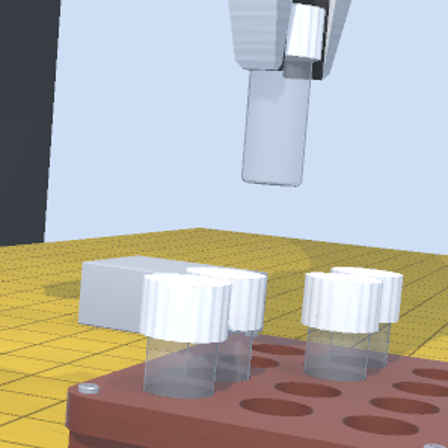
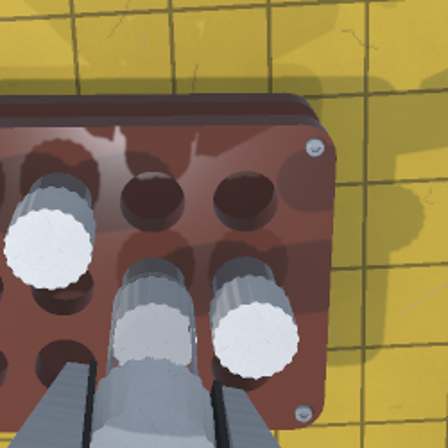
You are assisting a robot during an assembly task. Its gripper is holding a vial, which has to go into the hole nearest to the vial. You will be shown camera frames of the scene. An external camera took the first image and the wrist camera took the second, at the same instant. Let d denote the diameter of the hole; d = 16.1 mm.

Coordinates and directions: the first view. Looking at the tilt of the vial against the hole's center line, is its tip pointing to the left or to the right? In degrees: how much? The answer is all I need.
0°
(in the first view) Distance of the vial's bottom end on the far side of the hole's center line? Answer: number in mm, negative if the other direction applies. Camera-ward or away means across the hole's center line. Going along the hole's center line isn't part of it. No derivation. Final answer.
-1
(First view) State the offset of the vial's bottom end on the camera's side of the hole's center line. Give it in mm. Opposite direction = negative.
+1
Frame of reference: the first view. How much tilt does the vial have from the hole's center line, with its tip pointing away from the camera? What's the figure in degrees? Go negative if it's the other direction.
+1
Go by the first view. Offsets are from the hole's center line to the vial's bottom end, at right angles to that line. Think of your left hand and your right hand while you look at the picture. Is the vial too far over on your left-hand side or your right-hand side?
It's too far over on the right-hand side.
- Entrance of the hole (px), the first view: [249, 361]
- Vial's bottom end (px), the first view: [271, 184]
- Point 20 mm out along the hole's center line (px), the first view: [256, 284]
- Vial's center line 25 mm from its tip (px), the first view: [279, 84]
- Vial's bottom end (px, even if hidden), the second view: [153, 306]
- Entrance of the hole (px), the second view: [152, 202]
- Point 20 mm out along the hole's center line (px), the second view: [153, 239]
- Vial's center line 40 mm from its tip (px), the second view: [150, 447]
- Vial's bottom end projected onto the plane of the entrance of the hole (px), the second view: [151, 207]
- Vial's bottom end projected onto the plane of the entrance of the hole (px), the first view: [254, 362]
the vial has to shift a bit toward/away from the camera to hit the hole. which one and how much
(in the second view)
toward, 1 mm
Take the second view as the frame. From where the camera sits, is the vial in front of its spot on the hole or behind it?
behind
